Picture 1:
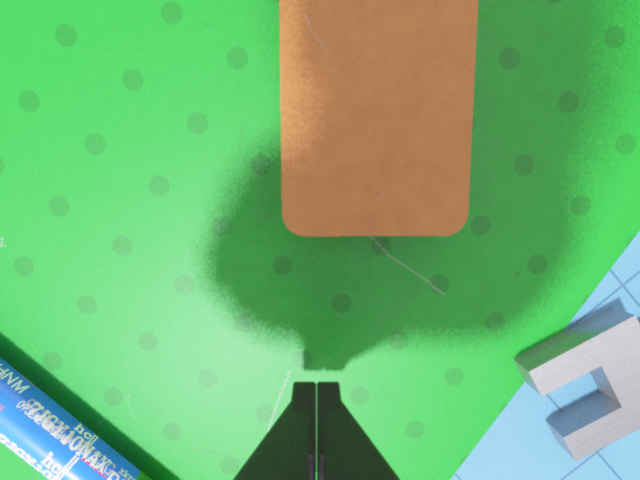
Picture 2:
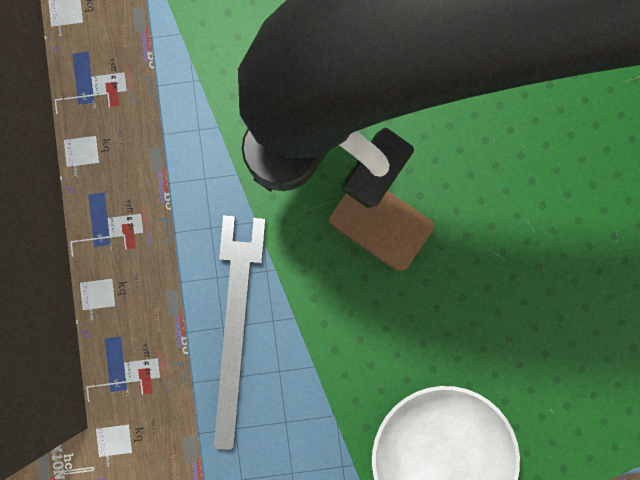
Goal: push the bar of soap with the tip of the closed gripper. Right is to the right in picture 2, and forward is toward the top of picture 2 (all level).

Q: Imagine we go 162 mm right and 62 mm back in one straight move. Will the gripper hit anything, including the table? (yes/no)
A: yes
